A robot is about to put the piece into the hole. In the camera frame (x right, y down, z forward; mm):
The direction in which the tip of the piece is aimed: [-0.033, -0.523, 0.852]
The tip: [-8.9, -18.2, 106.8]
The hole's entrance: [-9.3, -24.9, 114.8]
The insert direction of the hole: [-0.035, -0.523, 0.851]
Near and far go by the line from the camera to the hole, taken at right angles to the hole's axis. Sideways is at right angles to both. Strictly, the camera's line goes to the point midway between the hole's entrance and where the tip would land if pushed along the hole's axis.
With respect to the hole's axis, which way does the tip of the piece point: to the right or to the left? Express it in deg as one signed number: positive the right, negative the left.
0

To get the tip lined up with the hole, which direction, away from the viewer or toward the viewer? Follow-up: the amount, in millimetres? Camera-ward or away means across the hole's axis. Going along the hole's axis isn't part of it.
toward, 2 mm

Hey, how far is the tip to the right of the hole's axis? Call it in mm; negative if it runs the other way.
0
